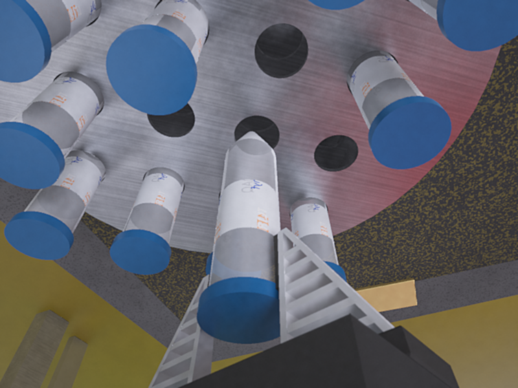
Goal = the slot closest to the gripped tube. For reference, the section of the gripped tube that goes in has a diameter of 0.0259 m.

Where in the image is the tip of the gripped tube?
(251, 136)
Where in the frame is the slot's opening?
(256, 136)
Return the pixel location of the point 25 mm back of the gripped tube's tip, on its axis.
(250, 162)
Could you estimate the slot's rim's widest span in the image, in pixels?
46
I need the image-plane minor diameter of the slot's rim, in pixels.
40
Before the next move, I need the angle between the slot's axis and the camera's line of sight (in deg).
31
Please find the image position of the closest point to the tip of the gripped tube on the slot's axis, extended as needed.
(256, 147)
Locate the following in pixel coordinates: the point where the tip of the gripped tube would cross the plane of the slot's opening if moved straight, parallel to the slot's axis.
(251, 125)
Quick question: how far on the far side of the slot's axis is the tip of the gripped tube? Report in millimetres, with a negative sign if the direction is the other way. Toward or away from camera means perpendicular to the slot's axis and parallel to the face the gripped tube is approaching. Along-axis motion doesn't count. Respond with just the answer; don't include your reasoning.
-7
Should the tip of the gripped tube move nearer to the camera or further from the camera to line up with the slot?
further
